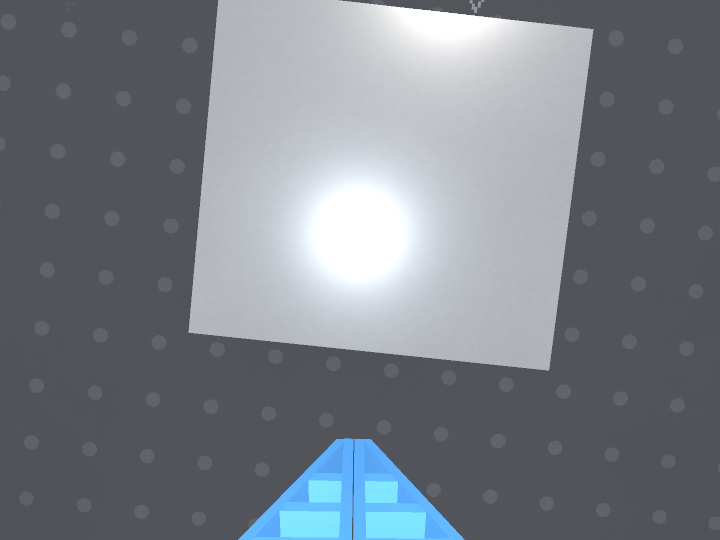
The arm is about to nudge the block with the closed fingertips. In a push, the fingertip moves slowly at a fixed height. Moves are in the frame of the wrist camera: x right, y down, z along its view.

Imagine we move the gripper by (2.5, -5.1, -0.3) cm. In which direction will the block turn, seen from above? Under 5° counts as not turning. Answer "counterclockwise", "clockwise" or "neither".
counterclockwise

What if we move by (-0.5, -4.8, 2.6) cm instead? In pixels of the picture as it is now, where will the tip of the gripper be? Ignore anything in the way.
(335, 229)

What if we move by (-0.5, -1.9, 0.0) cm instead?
(328, 362)

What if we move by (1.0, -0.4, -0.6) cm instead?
(406, 446)

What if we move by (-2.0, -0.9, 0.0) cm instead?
(254, 412)

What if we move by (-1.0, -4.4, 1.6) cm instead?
(310, 246)
